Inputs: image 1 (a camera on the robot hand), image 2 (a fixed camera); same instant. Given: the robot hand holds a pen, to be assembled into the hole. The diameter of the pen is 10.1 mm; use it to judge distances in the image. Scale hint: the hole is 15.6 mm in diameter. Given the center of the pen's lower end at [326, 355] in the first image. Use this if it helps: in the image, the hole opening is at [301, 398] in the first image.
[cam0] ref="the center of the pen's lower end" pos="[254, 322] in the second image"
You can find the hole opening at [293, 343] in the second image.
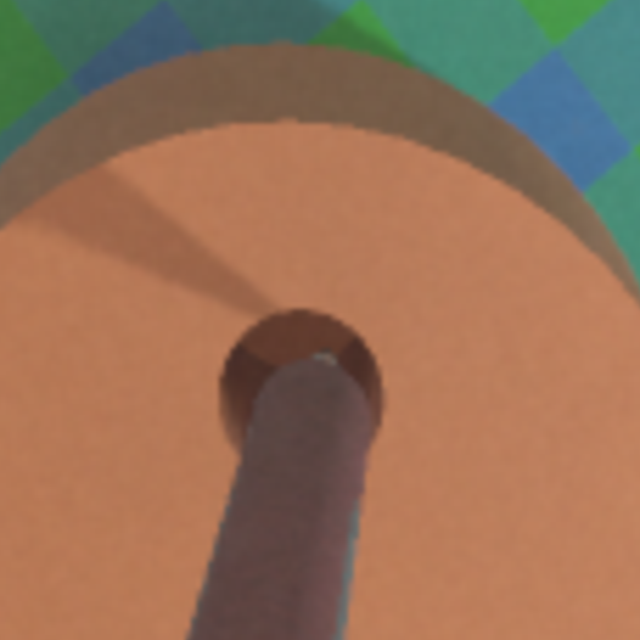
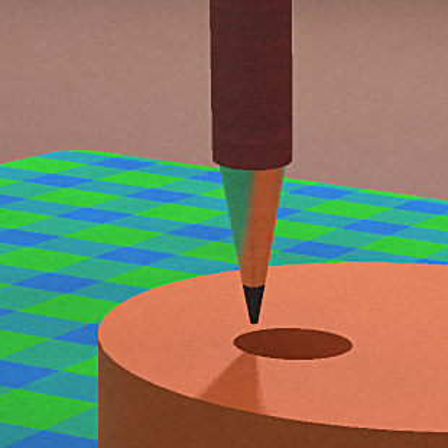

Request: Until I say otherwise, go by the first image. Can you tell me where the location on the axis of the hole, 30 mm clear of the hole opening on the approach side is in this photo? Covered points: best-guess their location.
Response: [308, 527]
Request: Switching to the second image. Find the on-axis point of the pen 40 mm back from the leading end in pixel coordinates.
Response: [251, 21]
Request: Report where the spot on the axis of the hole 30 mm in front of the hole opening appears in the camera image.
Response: [299, 118]
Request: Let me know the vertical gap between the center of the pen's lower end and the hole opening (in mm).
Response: 2.6 mm
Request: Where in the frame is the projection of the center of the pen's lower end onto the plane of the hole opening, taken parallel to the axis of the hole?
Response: [253, 341]
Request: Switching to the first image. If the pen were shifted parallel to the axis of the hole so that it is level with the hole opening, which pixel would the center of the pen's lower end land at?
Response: [325, 345]
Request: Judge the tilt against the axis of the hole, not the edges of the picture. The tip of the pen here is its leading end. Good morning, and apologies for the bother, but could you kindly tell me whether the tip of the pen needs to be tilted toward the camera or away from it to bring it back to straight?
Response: Toward
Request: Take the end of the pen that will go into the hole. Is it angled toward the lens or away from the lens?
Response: Away from the lens
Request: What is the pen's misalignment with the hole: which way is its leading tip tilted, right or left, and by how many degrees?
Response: Right, 5 degrees
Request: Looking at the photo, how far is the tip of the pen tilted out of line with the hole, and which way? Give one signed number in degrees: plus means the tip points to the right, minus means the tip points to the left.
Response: 5°
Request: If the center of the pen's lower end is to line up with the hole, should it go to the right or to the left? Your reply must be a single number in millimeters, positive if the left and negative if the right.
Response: 2.7
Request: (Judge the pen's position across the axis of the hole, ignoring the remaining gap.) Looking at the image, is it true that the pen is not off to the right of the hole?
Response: No
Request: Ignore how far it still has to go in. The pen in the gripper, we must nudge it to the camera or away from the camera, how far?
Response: Away from the camera, 4.4 mm.
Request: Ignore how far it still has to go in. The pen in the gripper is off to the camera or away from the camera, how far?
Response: To the camera, 4.4 mm.
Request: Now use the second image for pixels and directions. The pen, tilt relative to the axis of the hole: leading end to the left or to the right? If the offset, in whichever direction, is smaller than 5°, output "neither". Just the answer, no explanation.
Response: neither
